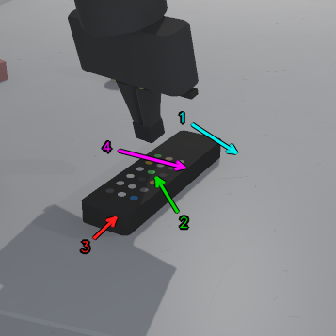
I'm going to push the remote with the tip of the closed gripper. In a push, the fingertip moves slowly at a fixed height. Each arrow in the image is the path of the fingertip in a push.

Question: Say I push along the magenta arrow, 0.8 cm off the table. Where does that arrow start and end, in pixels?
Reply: From (119, 150) to (183, 167)

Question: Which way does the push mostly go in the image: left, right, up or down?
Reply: right

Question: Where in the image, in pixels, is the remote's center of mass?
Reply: (158, 176)

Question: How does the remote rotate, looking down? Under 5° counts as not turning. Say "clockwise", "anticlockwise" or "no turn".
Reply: clockwise
